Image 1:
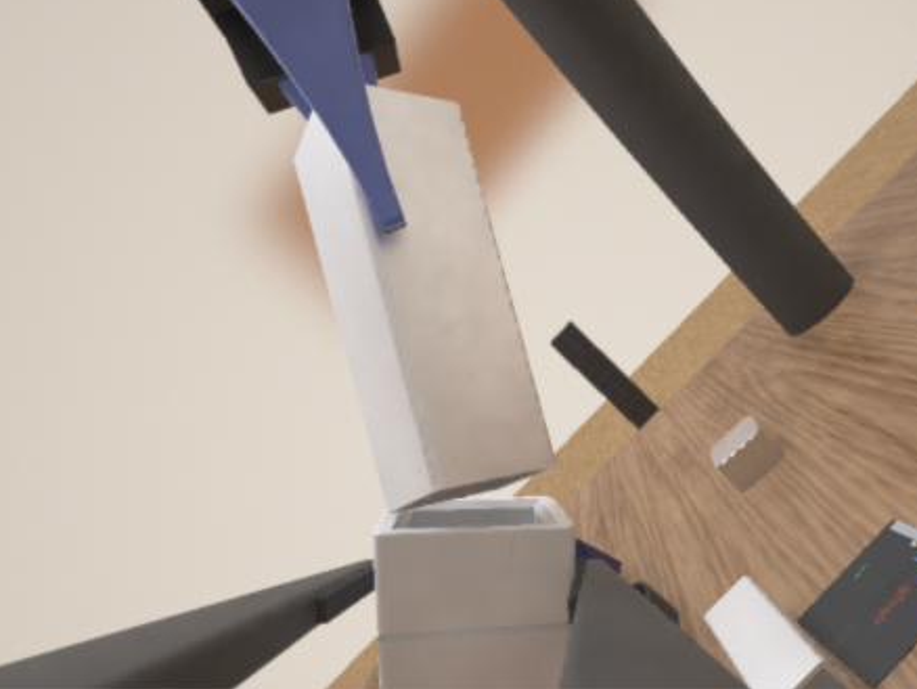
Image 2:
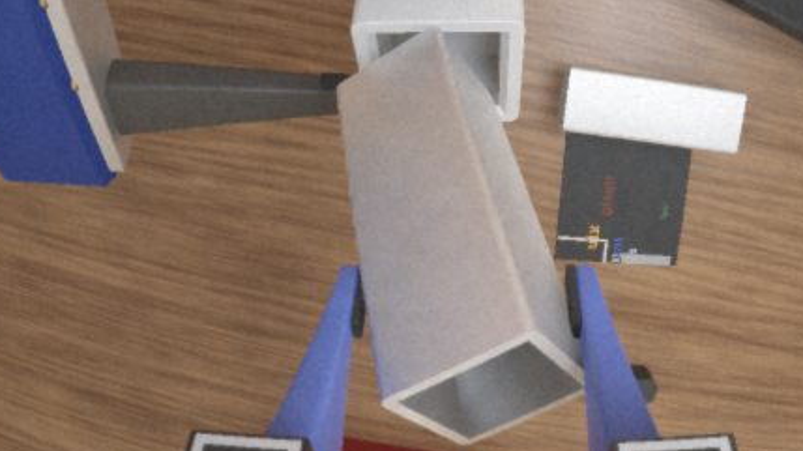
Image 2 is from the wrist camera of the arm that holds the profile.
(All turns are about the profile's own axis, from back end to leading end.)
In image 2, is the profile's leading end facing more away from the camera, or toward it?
away
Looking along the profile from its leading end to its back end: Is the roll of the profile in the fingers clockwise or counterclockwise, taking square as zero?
clockwise
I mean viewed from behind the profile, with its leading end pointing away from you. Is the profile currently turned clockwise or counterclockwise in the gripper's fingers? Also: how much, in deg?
counterclockwise, 28.8°
